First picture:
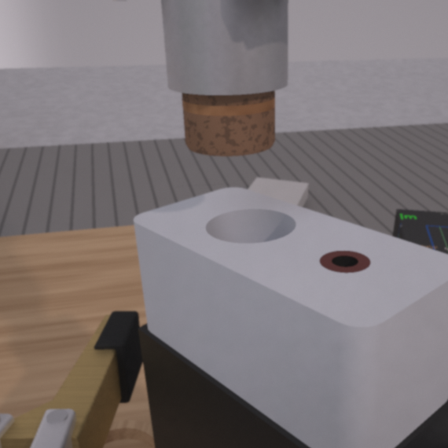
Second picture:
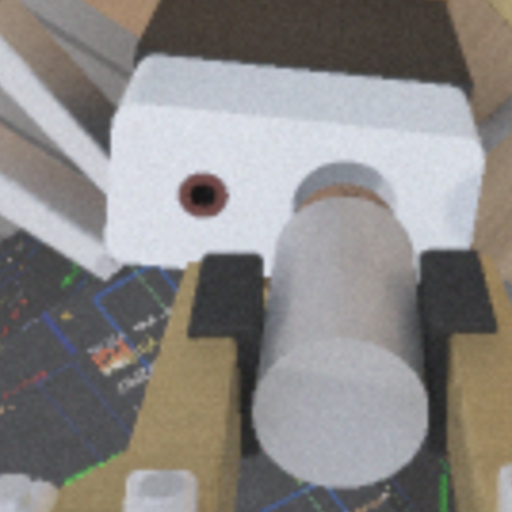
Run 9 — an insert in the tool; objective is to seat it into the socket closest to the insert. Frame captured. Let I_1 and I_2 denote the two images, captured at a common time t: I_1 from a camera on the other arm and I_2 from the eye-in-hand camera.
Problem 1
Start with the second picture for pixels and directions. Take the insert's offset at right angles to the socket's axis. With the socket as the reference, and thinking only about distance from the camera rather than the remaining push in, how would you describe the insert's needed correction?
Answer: Further from the camera
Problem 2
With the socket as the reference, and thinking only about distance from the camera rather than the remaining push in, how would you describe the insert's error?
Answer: Closer to the camera than the target
